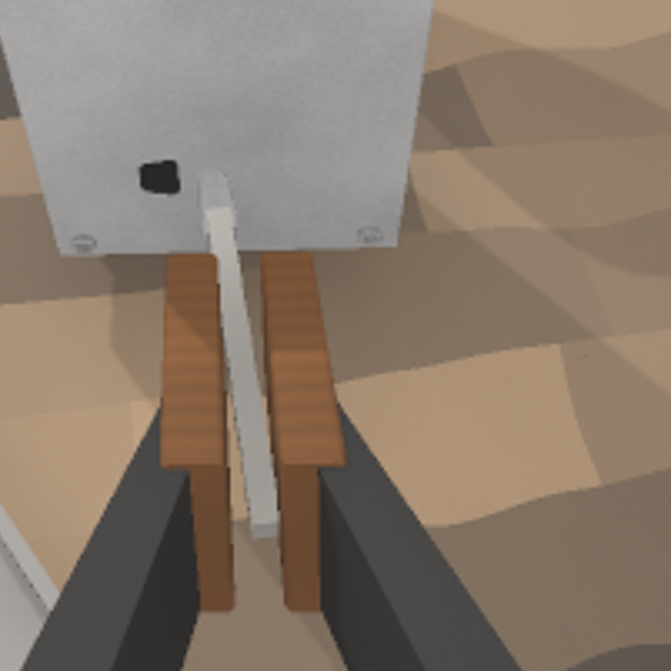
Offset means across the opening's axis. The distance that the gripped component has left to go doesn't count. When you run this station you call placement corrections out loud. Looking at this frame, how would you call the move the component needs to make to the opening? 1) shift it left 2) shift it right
1
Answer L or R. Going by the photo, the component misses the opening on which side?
R
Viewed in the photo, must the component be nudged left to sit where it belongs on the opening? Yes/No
Yes
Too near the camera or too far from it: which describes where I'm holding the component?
Too near the camera.
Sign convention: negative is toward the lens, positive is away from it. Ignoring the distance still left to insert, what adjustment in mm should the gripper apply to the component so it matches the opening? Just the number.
7
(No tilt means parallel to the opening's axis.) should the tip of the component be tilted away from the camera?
yes
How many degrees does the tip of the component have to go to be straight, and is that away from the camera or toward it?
7°, away from the camera
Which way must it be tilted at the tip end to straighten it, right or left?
right
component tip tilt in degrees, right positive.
-6
